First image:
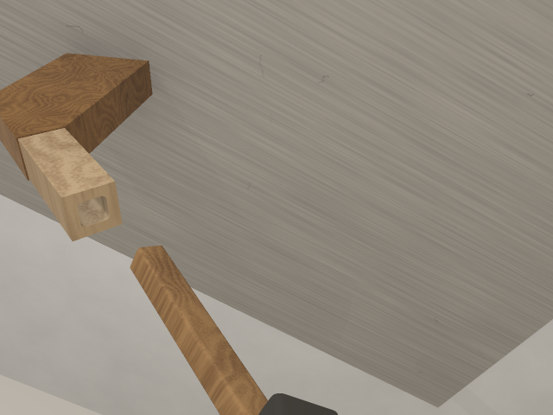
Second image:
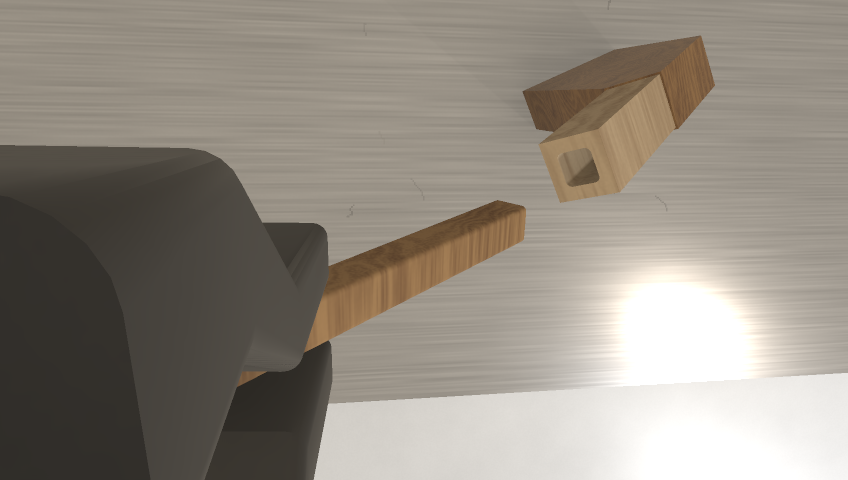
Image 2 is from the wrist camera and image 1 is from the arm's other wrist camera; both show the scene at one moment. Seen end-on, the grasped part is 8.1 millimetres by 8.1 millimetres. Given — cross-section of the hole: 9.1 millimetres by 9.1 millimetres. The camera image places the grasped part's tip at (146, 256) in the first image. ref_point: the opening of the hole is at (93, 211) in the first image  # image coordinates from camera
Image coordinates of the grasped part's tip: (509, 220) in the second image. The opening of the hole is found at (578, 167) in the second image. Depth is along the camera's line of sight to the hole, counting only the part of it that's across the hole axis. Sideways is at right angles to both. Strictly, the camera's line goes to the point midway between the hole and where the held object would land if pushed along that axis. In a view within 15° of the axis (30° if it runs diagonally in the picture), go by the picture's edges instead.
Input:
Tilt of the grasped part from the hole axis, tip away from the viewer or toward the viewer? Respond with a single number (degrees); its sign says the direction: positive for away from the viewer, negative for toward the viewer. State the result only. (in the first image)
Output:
-11

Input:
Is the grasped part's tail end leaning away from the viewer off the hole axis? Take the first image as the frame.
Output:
Yes

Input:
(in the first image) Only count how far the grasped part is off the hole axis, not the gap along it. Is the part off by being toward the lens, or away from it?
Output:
Away from the lens, 1.7 mm.

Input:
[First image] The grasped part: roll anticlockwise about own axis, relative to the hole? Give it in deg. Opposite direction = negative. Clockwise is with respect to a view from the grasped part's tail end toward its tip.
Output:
-21

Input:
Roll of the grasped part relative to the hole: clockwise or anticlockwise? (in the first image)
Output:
Clockwise
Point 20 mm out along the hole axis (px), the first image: (119, 244)
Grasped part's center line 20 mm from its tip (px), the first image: (180, 309)
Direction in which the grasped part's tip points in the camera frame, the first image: [-0.58, -0.63, 0.52]
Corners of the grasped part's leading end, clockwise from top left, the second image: (494, 199), (527, 206), (524, 242), (492, 233)
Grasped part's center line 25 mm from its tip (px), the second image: (439, 252)
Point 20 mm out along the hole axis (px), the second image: (542, 201)
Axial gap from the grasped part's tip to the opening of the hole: 29.0 mm
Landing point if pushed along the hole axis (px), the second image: (564, 169)
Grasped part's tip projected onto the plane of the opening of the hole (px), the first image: (105, 208)
